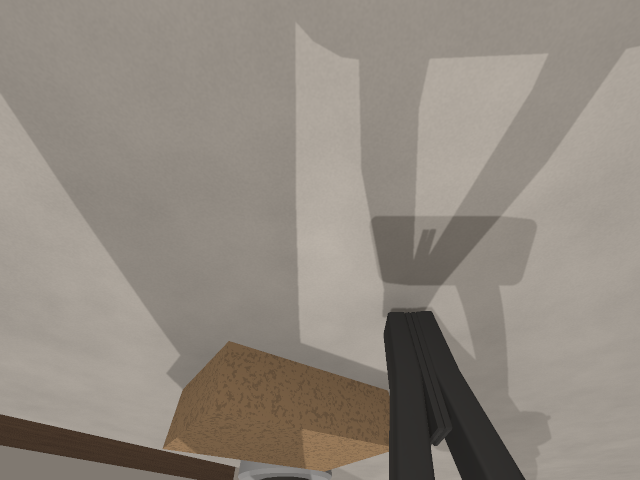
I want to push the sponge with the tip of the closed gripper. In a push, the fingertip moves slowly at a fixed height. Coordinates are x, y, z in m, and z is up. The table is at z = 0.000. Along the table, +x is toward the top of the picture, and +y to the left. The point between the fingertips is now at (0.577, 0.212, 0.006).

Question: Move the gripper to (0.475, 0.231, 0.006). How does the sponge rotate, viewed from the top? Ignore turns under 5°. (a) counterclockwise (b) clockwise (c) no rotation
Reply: b

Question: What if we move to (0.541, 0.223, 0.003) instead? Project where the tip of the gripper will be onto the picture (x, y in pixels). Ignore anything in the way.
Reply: (370, 359)
